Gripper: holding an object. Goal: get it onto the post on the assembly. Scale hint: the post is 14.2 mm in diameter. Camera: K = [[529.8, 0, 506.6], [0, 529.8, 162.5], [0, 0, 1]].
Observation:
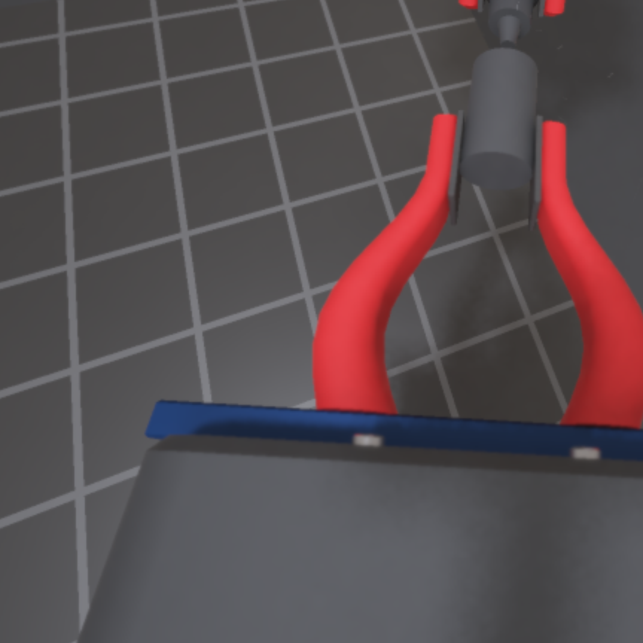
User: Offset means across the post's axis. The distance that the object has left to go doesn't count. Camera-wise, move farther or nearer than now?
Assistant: Farther
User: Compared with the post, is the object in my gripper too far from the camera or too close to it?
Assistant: It's too close to the camera.
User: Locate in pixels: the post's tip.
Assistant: [507, 45]
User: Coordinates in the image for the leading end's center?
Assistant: [505, 70]
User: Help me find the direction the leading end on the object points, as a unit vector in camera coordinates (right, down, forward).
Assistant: [0.07, -0.85, 0.53]
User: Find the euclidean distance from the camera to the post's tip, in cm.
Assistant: 15.9 cm
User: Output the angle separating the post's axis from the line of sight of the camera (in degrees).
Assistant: 45.6 deg
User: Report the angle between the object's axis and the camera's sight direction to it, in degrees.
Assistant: 48.2 deg
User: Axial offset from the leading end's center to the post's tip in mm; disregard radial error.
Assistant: 11.6 mm
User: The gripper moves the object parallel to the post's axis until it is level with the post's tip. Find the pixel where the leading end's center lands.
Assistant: [508, 40]
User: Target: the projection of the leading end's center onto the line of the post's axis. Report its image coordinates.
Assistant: [504, 75]
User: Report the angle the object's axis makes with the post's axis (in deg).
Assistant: 0.2 deg
